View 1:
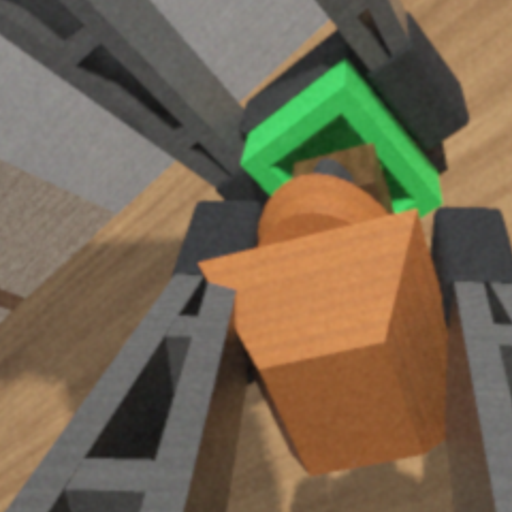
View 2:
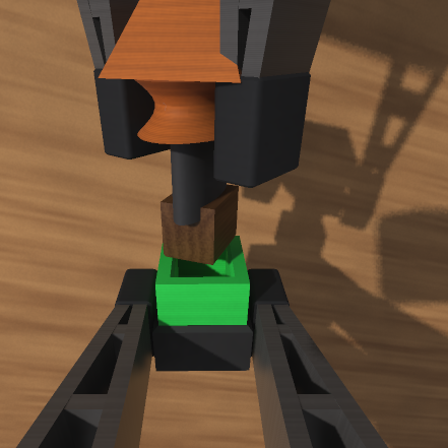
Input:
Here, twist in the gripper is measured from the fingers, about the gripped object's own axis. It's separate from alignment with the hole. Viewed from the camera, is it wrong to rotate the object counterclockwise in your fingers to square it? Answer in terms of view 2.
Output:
Yes
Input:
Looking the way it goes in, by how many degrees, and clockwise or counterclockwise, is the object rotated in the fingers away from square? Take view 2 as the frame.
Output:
It's rotated 18° counterclockwise away from square.
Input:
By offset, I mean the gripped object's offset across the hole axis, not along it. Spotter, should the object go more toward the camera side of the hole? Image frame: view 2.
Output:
Yes
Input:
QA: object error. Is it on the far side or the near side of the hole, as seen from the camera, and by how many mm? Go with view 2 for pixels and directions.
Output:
Far side, 1.8 mm
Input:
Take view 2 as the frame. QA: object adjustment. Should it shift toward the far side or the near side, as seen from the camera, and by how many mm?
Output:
Near side, 1.8 mm
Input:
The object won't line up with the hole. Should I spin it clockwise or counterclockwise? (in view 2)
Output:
Spin it 22° counterclockwise.
